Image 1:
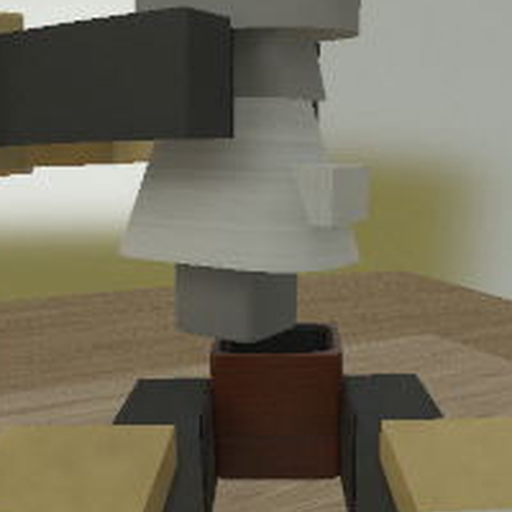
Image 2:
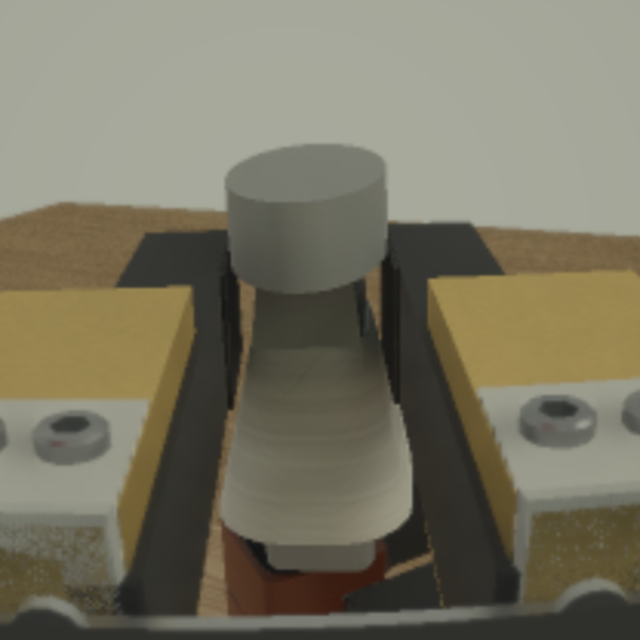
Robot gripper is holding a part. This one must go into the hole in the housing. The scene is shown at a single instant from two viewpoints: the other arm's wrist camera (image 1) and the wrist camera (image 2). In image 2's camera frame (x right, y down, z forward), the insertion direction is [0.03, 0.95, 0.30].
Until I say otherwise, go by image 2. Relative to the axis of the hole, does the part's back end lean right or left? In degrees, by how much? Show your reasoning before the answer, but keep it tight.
Tip at [322, 543]
50 mm back along its center line: [311, 264]
If it were straight, that would be at [318, 267]
The difference has a component of 7.0 px left
At about 6.67 px/mm, that's 7.0 / 6.67 = 1.0 mm
Its back end leans asin(1.0 / 50) = 1° that way, so its tip points right
=> 1° left
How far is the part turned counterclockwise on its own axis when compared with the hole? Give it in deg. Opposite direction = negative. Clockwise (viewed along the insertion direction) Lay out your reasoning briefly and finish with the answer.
Across its tip, its midline runs from [274, 542] to [371, 543]
Matched to the hole, that would run from [278, 555] to [365, 530]
So it's rolled about 30° clockwise
=> -30
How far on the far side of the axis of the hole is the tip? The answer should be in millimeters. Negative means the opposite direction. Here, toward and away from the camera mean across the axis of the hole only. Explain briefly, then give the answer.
Image 2: tip at [322, 543], hole at [301, 532]
Image 1: tip at [236, 327], hole at [277, 337]
Let g be the gap along the axis, d the offset away from image 2's camera, and s the offset to the right in image 2
s ≈ 3.7 mm
In image 2 it looks -1.9 mm out along the axis: 0.82 g + 0.57 d - 0.01 s = -1.9
In image 1 it looks -7.4 mm across the axis (right is positive): 0.9 d - 0.43 s = -7.4
Solving: g = 2.2 mm, d = -6.5 mm
=> -6.5
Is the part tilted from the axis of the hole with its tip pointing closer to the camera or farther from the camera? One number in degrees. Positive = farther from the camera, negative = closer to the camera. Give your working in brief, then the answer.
If it were straight, the part would be seen about 54° from end-on
It's seen about 57° from end-on
Its back end leans 57 - 54 = 3° farther from the camera, so its tip points closer to the camera
=> -3
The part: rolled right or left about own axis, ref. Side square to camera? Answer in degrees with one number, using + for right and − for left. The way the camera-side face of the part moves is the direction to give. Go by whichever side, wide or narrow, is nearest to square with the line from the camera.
-5
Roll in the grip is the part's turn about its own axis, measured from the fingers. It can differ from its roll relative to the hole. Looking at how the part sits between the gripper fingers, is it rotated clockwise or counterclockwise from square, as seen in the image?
Clockwise
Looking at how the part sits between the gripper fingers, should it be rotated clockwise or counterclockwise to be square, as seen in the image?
Counterclockwise
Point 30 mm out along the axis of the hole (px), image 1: [273, 175]
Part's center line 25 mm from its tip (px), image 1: [238, 192]
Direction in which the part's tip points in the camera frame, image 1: [-0.01, 0.95, 0.31]
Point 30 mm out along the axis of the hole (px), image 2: [297, 383]
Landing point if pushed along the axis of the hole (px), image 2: [323, 553]
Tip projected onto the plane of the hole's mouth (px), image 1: [237, 339]
